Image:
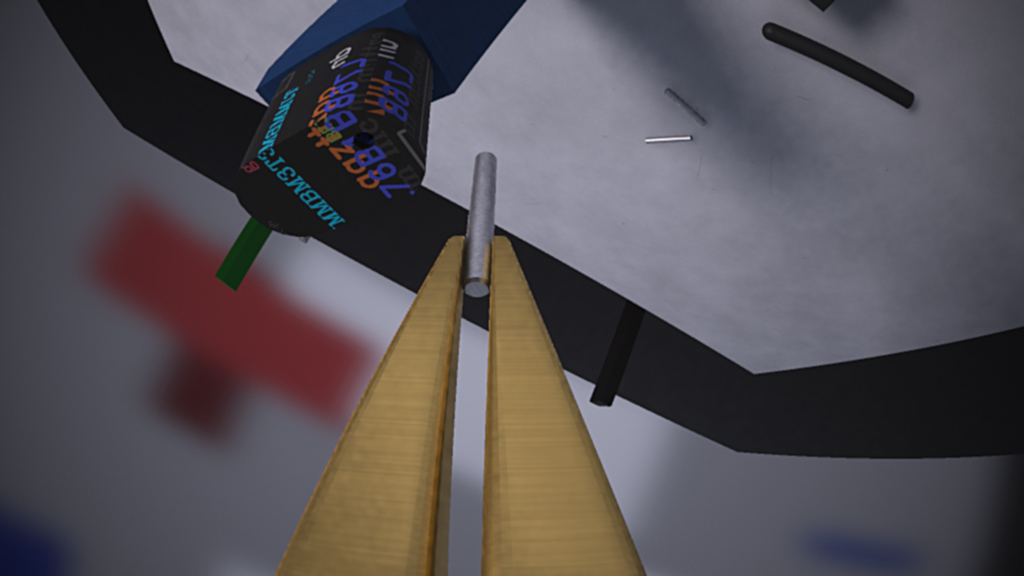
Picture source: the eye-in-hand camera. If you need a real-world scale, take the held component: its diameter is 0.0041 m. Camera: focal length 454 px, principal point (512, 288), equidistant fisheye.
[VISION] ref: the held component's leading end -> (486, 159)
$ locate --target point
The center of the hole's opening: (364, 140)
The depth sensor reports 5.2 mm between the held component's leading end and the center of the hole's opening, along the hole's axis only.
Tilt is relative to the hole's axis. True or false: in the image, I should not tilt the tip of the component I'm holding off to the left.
False
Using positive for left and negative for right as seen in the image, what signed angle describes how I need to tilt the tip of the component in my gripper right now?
6°
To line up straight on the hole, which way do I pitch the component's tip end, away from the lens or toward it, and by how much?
Toward the lens, 6°
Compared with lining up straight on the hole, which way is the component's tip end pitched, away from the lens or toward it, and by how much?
Away from the lens, 6°
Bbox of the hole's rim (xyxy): [353, 131, 375, 149]
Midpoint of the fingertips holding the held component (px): (479, 244)
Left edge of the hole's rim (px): (353, 140)
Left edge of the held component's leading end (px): (477, 158)
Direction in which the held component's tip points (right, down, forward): [0.00, -0.77, 0.64]
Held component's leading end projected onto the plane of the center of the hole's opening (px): (484, 141)
